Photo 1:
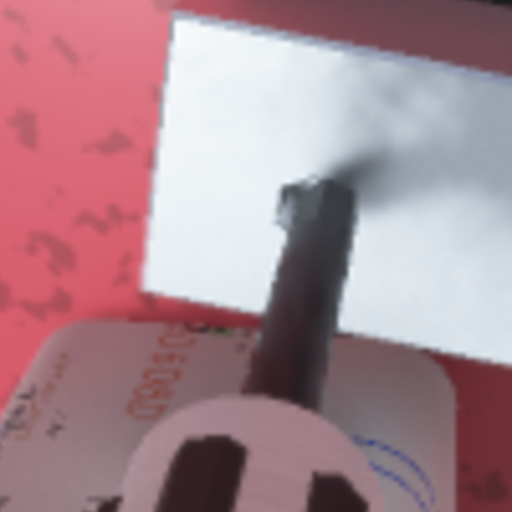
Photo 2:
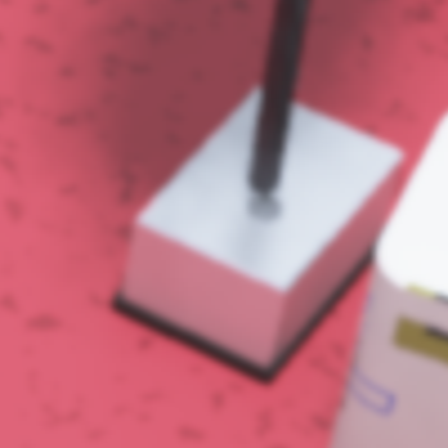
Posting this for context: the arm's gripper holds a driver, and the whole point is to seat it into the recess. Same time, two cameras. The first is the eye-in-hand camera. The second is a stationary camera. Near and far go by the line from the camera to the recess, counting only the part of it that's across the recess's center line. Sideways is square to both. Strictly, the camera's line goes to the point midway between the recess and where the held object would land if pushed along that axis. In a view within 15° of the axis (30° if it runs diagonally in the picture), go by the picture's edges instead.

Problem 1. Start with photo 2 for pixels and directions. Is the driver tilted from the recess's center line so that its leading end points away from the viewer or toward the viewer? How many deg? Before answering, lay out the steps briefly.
If it were straight, the driver would be seen about 49° from end-on
It's seen about 53° from end-on
Its rear end leans 53 - 49 = 4° away from the viewer, so its leading end points toward the viewer
Final answer: toward, 4°
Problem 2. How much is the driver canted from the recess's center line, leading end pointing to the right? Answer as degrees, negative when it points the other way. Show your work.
Leading end at (262, 186)
30 mm back along its center line: (285, 49)
If it were straight, that would be at (289, 57)
The difference has a component of 5.7 px to the left
At about 5.88 px/mm, that's 5.7 / 5.88 = 1.0 mm
Its rear end leans asin(1.0 / 30) = 2° that way, so its leading end points to the right
Final answer: 2
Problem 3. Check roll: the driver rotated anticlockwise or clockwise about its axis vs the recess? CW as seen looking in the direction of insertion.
anticlockwise
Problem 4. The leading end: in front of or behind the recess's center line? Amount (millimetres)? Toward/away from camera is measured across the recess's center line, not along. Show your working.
Photo 2: leading end at (262, 186), recess at (265, 208)
Photo 1: leading end at (328, 206), recess at (309, 211)
Let g be the gap along the axis, d the offset away from photo 2's camera, and s the offset to the right in photo 2
s ≈ -1.4 mm
In photo 2 it looks 3.7 mm out along the axis: 0.75 g + 0.67 d = 3.7
In photo 1 it looks -1.1 mm out along the axis: 0.46 g - 0.48 d + 0.75 s = -1.1
Solving: g = 2.6 mm, d = 2.6 mm
Final answer: behind, 2.6 mm
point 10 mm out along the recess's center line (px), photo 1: (291, 257)
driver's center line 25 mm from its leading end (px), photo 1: (299, 321)
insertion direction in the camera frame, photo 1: [0.03, -0.47, 0.88]
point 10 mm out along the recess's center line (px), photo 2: (274, 166)
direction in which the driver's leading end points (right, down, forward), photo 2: [-0.01, 0.73, 0.68]
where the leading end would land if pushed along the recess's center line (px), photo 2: (260, 197)
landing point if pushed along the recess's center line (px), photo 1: (333, 195)
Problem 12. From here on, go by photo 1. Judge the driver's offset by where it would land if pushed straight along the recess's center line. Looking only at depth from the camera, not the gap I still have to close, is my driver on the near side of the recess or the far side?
It's on the near side.
